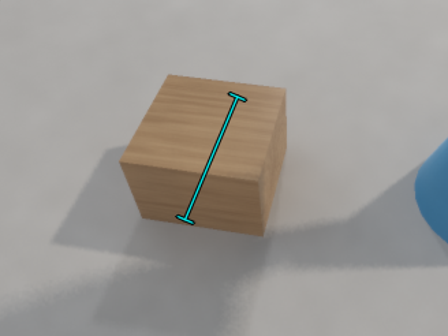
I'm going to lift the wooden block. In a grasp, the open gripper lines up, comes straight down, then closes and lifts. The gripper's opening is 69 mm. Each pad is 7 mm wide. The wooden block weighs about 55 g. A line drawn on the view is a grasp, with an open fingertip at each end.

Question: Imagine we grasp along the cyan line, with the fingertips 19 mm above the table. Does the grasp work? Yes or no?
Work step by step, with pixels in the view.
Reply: Open fingertips: (185, 219) and (237, 96)
Way in: clear.
The fingers overlap it by 16 mm from their tips.
Width at the pads: 49 mm
Once gripped, the pads press on it head-on.
Weight: about 55 g
Center of mass: (214, 153), 1 mm horizontally from the middle of where it's gripped
The pads can hold that.
Answer: Yes
